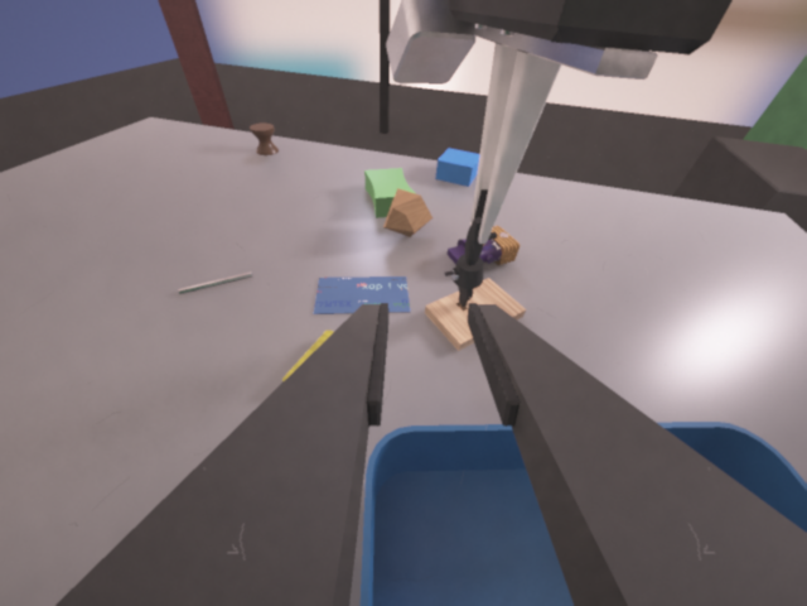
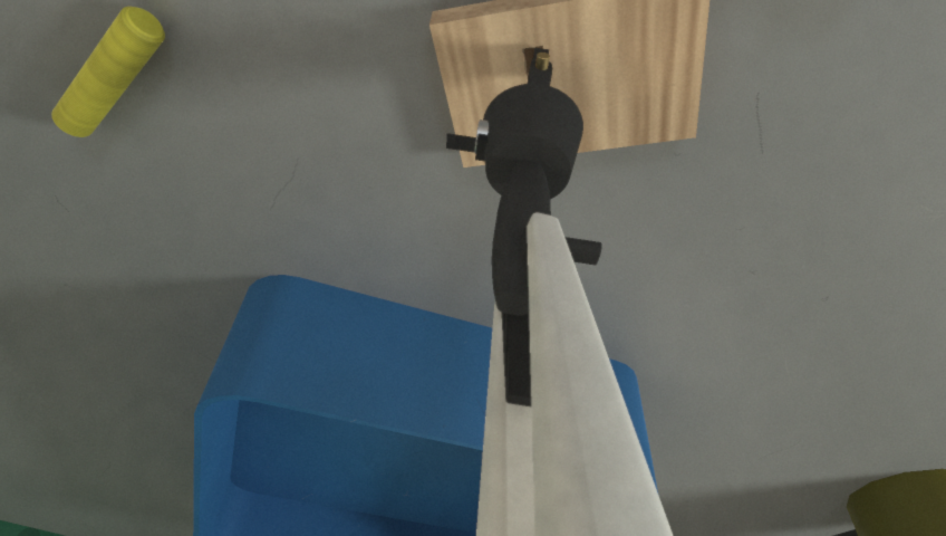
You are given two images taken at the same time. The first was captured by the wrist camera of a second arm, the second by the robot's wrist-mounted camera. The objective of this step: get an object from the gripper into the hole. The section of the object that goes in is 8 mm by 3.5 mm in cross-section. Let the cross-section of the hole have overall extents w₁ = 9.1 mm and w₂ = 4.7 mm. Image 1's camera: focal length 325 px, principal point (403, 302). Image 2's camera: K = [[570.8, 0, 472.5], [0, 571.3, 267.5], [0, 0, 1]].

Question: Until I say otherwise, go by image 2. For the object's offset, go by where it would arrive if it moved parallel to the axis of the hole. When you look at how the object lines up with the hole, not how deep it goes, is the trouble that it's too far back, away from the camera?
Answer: No

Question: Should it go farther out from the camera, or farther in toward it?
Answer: Farther out from the camera, 1 mm.

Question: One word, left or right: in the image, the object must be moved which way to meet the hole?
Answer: left

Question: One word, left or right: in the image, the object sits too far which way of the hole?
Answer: right

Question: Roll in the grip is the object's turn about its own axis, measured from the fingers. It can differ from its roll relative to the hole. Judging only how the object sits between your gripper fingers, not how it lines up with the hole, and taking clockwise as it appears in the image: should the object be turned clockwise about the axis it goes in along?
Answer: Yes

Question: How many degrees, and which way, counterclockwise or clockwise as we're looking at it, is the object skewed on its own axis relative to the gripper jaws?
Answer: 10 degrees counterclockwise

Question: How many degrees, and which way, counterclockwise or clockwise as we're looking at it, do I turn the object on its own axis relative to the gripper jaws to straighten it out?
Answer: 10 degrees clockwise

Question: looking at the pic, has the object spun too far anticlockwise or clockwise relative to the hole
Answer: clockwise

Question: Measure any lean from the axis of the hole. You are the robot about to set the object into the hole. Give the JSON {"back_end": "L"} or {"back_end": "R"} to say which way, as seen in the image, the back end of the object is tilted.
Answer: {"back_end": "L"}

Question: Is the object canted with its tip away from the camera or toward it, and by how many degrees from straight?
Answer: Tip toward the camera, 3°
